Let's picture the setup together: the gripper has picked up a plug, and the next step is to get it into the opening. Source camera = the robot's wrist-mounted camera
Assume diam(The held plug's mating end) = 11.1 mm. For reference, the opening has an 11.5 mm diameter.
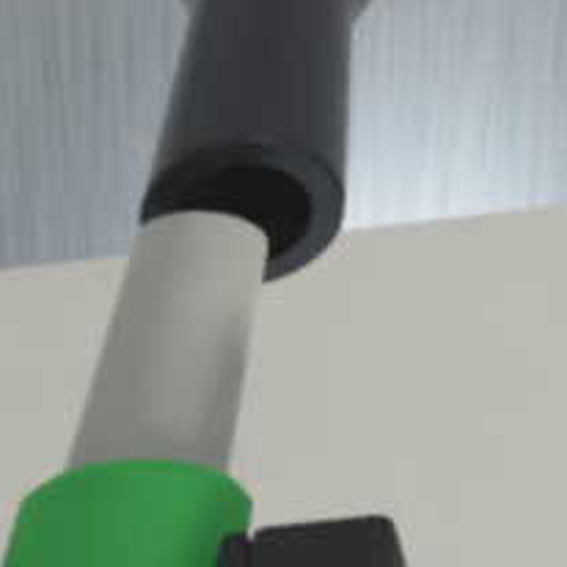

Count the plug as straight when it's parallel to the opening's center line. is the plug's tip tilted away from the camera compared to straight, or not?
no

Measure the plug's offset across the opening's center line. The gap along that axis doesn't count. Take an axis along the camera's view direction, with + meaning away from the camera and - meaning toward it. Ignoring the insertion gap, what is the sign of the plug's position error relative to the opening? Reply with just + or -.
-

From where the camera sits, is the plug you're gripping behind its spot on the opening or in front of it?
In front

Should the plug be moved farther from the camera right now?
Yes

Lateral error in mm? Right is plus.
-3.1 mm

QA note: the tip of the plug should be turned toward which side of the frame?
Left

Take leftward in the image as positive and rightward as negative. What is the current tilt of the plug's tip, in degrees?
-3°
